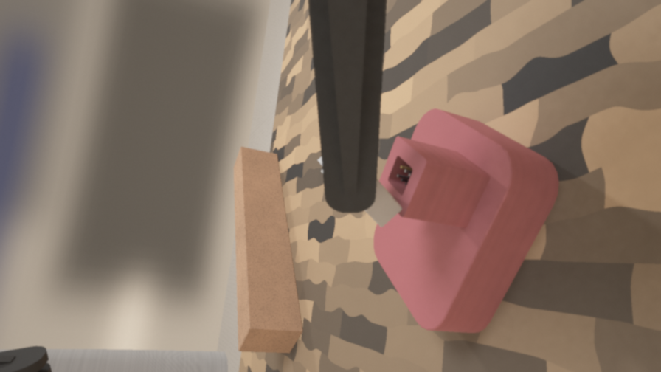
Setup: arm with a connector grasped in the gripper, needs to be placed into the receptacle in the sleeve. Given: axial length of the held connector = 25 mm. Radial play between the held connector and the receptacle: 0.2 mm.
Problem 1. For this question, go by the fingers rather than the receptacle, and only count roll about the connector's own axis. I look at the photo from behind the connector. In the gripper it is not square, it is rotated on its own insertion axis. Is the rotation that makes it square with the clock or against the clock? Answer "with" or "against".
with
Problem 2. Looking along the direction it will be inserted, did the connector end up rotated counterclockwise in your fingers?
Yes
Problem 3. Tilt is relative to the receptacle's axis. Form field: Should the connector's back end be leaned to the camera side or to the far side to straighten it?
The back end should be leaned 19.5° to the far side.
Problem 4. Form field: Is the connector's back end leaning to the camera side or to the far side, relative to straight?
The back end leans 19.5° to the camera side.
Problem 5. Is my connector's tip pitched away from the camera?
Yes.
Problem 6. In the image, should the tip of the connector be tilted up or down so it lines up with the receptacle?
up
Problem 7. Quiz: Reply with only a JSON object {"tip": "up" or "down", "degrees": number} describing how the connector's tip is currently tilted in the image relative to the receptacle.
{"tip": "down", "degrees": 27.2}
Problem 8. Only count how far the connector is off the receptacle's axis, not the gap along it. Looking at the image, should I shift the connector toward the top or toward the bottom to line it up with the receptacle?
Shift it toward the top of the image.
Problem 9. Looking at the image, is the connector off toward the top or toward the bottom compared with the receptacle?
It's off toward the bottom of the image.
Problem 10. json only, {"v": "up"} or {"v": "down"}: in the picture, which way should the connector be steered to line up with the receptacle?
{"v": "up"}
